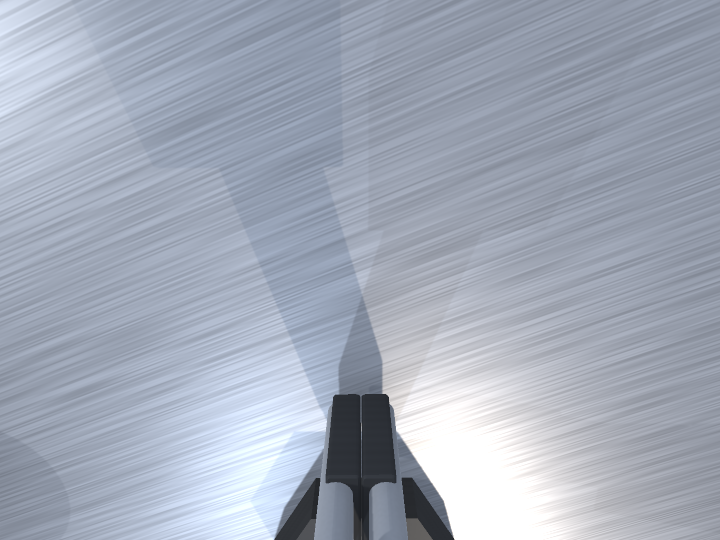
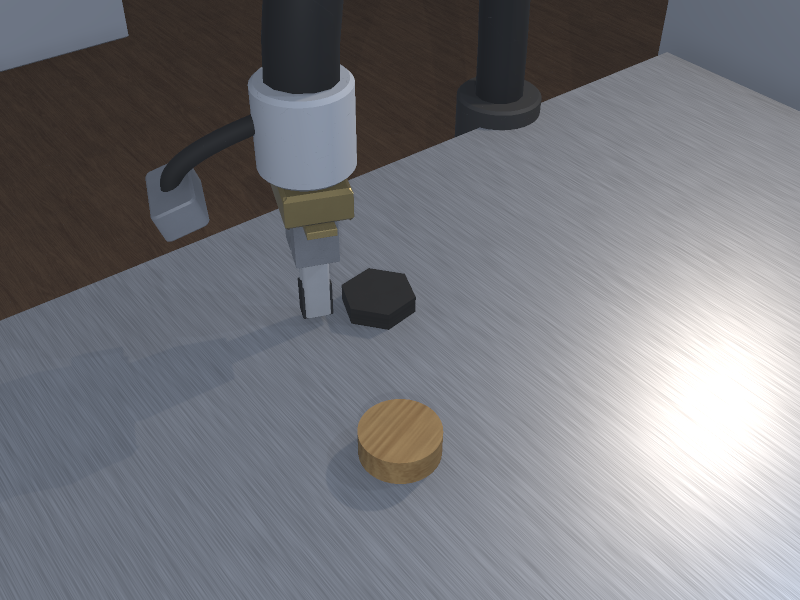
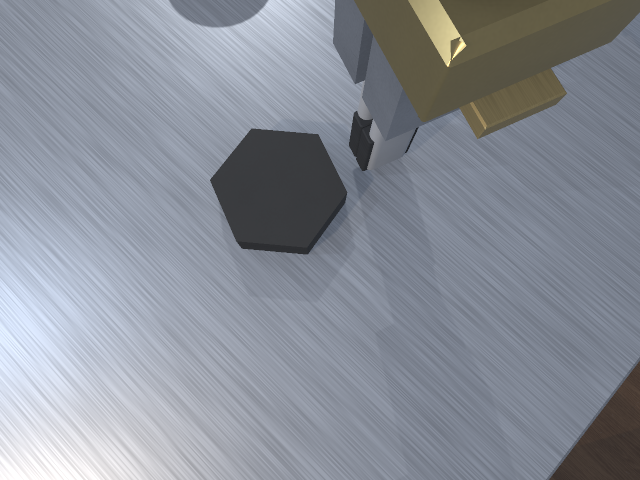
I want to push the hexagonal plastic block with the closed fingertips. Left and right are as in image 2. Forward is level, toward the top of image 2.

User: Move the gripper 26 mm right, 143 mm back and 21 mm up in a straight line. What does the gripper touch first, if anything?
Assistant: Nothing
